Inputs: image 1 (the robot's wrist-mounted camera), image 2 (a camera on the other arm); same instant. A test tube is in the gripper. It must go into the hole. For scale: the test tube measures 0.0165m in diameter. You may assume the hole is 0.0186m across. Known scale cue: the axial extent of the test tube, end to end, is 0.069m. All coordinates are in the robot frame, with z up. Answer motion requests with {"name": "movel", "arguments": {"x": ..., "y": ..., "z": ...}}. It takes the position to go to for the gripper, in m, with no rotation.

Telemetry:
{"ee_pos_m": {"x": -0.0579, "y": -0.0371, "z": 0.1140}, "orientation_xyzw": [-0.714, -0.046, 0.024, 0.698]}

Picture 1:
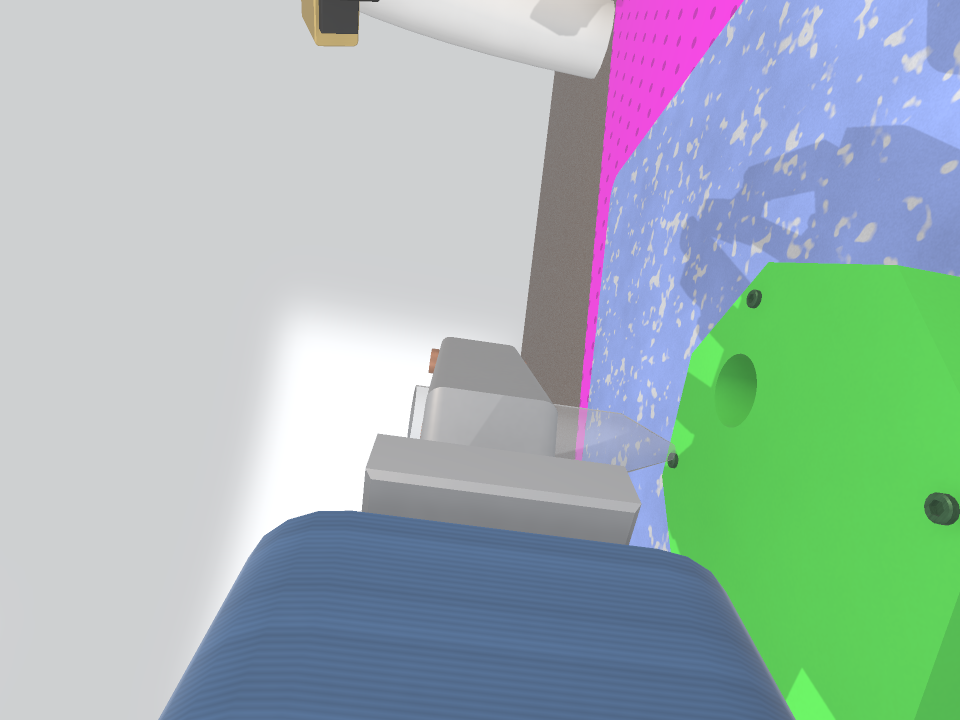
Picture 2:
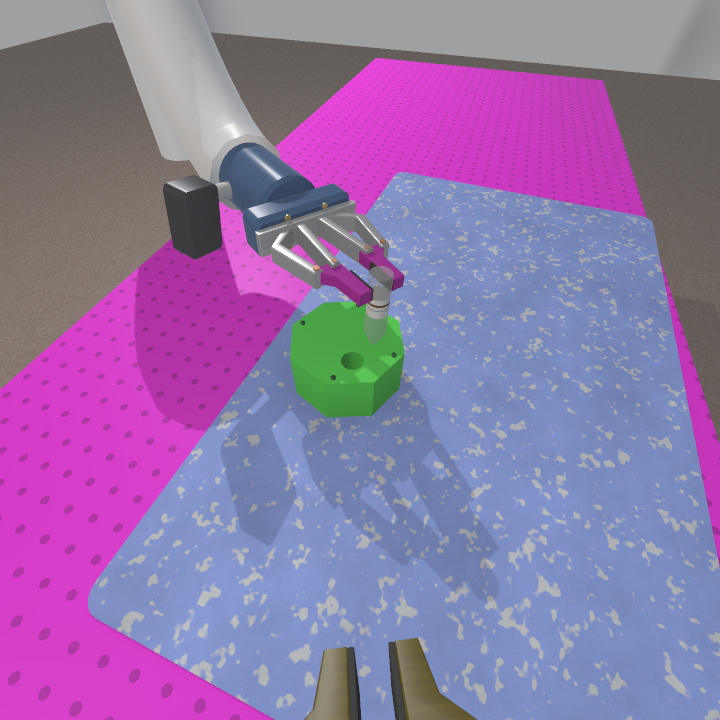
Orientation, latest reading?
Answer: [-0.714, -0.046, 0.024, 0.698]

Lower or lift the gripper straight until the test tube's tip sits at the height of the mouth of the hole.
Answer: {"name": "movel", "arguments": {"x": -0.0579, "y": -0.0371, "z": 0.1047}}
